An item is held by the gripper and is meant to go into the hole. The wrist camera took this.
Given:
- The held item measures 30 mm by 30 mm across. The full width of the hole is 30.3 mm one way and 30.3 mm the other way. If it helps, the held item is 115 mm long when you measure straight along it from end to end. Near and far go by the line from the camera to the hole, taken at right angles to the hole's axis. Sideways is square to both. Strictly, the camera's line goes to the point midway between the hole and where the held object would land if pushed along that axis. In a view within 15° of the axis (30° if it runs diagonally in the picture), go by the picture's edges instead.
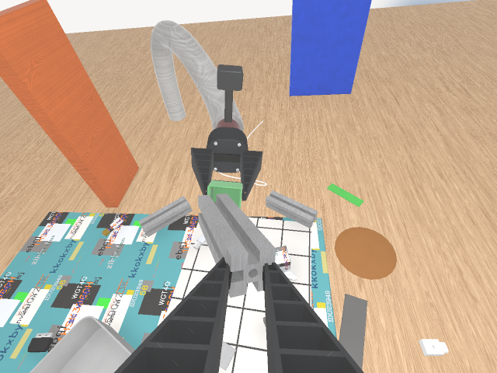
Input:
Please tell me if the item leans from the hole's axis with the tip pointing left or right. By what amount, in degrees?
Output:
Left, 21°

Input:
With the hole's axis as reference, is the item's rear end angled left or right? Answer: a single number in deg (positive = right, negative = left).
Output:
21

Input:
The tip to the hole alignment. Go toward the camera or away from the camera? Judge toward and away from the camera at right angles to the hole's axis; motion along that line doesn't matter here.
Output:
Toward

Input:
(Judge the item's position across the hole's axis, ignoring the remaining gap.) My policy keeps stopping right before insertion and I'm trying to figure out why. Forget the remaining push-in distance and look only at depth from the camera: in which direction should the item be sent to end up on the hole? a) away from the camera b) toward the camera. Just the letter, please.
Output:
b

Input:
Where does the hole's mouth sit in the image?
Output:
(223, 202)

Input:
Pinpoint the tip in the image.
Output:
(212, 208)

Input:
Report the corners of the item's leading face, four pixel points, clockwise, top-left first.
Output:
(197, 195), (226, 193), (226, 219), (198, 222)

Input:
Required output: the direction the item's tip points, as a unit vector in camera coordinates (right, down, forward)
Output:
[-0.34, -0.28, 0.90]

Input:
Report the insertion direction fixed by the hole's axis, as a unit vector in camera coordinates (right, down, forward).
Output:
[0.03, -0.27, 0.96]

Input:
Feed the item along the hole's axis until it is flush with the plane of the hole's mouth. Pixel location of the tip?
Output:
(214, 203)
